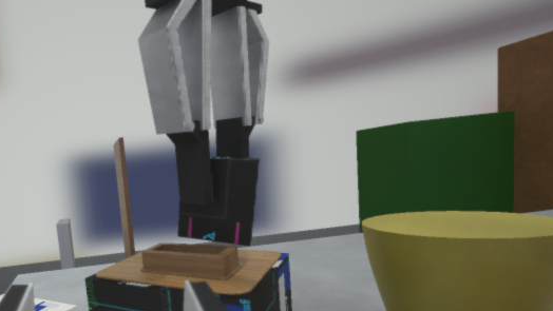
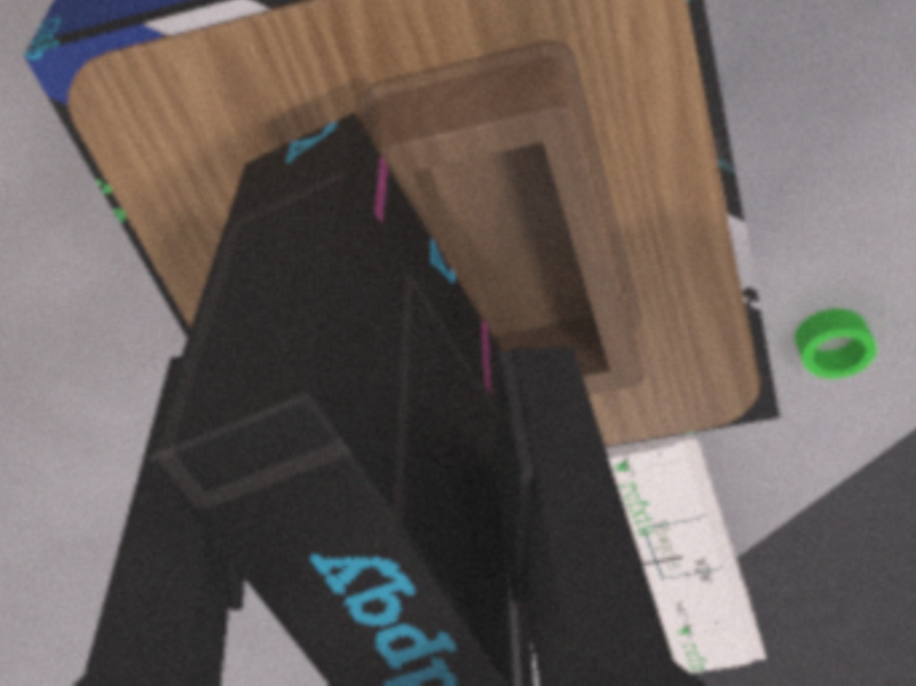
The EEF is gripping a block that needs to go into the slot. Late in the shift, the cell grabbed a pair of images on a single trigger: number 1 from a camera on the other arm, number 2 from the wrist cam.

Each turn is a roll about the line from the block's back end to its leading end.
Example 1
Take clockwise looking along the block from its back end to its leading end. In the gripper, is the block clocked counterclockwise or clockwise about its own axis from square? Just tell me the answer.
Counterclockwise

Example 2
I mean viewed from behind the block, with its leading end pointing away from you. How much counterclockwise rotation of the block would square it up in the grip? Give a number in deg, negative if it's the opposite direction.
-28.0
